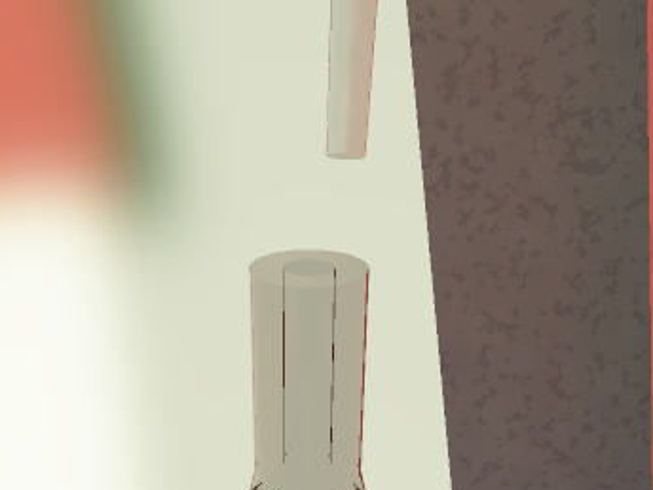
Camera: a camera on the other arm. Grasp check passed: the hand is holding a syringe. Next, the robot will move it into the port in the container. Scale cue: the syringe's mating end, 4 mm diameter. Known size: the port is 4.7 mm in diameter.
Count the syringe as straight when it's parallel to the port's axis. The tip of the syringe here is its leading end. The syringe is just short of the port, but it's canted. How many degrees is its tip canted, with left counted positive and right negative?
+2.0°

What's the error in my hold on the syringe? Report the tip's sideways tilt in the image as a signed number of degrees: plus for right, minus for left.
-2.0°

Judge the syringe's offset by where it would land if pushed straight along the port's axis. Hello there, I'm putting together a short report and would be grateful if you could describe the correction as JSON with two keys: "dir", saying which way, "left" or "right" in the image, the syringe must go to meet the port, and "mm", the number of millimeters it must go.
{"dir": "left", "mm": 2.9}

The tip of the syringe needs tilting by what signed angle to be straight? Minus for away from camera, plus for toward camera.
-21.2°

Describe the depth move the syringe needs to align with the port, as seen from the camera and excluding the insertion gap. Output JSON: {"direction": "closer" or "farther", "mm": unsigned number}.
{"direction": "farther", "mm": 2.7}

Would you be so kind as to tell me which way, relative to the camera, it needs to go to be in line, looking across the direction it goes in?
Away from the camera
